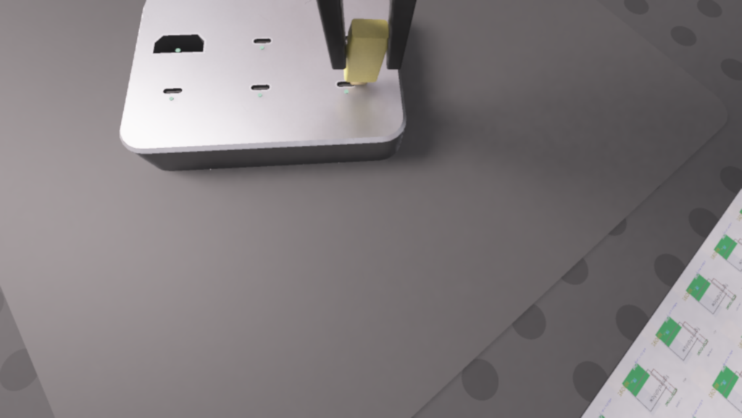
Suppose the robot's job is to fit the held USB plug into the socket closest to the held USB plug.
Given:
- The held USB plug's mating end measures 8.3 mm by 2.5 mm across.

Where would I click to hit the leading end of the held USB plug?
(358, 82)
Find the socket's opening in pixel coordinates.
(345, 84)
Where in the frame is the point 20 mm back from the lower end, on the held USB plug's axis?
(364, 56)
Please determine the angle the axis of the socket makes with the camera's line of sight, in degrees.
39
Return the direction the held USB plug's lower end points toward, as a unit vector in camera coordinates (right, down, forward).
[-0.14, 0.13, 0.98]
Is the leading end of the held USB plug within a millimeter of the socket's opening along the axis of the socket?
Yes
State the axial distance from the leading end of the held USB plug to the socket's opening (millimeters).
0.6
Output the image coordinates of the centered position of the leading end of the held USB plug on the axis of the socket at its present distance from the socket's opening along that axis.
(345, 83)
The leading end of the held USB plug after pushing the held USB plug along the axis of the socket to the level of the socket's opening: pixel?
(358, 83)
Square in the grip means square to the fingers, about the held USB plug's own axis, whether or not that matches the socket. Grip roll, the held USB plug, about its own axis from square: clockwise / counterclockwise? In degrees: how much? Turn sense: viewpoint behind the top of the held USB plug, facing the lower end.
4° counterclockwise
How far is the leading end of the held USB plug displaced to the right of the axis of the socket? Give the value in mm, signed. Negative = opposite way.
6.0
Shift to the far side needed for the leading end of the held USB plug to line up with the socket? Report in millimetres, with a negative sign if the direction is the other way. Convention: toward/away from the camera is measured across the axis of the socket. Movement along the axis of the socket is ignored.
-0.4
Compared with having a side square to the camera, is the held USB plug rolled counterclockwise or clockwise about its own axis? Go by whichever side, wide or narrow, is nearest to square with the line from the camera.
Counterclockwise
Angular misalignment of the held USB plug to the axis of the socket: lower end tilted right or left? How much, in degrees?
6° left
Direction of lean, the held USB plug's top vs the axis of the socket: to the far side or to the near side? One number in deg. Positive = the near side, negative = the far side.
10
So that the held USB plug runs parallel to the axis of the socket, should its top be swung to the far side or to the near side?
Far side
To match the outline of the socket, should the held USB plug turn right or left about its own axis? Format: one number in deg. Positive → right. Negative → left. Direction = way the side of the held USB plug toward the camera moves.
-1
